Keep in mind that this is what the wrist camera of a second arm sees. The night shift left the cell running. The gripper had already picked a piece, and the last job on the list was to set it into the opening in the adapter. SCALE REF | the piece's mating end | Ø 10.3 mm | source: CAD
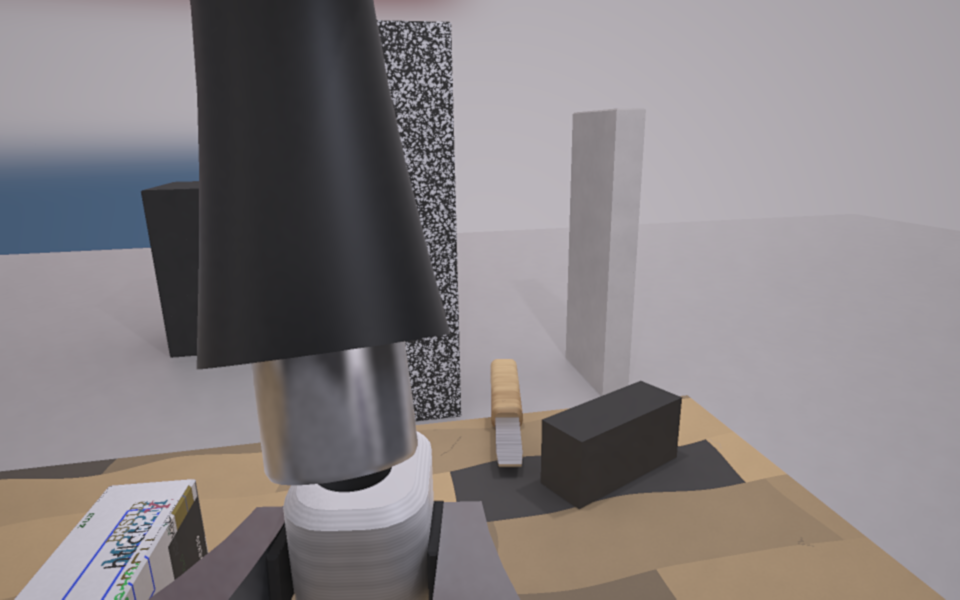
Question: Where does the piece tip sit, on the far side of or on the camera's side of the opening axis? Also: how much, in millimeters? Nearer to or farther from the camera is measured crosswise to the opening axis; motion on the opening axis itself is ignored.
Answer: camera's side, 43.2 mm
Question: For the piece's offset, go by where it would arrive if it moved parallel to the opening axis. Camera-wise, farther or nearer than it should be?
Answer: Nearer
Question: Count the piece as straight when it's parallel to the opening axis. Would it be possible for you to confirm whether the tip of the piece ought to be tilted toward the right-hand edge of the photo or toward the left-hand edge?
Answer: It ought to be tilted toward the left-hand edge.
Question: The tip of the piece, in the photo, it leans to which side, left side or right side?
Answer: right
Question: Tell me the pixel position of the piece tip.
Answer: (344, 462)
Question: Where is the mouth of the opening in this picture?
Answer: (353, 469)
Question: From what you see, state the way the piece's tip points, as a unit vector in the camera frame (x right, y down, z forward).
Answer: [0.14, 0.99, -0.03]
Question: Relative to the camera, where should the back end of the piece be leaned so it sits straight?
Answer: Toward the camera
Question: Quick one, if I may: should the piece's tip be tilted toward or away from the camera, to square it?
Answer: Away
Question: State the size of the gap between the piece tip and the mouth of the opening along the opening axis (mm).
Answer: 27.9 mm
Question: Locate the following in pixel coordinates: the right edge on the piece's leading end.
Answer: (414, 449)
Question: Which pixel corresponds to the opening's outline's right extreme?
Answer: (391, 463)
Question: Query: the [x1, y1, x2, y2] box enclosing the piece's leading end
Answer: [269, 444, 415, 485]
